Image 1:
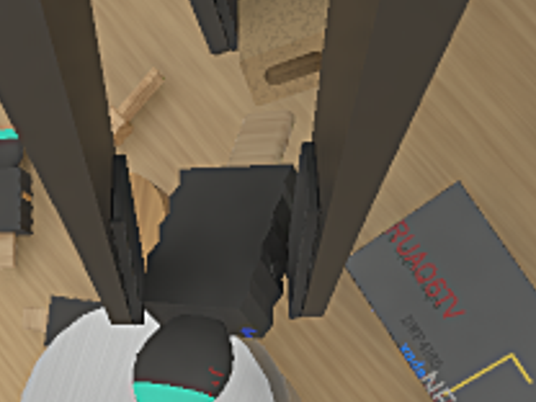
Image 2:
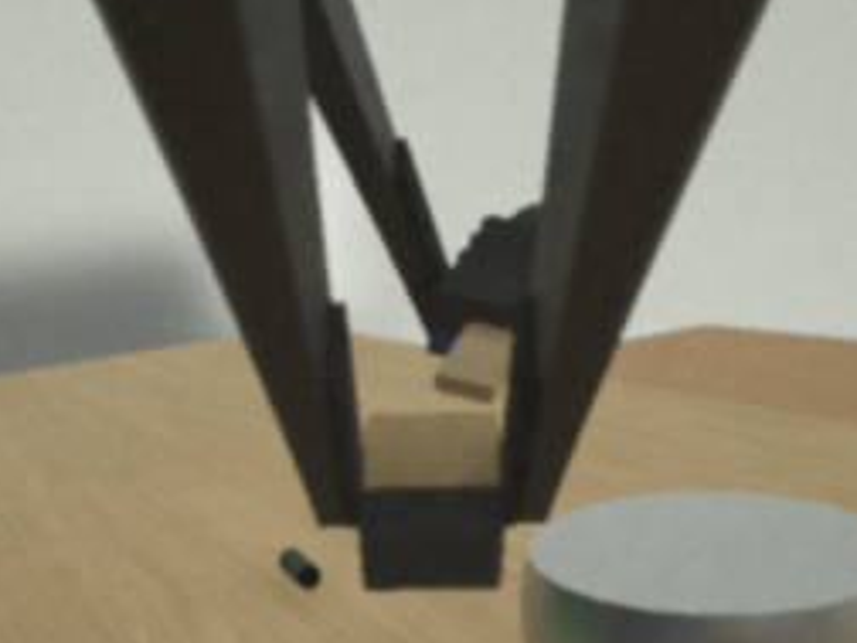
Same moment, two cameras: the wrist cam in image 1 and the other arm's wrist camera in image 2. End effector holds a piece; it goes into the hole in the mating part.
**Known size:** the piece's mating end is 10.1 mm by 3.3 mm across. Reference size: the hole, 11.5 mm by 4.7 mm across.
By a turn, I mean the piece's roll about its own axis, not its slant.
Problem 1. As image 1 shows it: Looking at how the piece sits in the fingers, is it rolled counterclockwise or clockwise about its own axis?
Counterclockwise
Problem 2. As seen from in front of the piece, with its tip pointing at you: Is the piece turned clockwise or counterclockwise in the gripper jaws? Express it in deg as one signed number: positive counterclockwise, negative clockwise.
-24
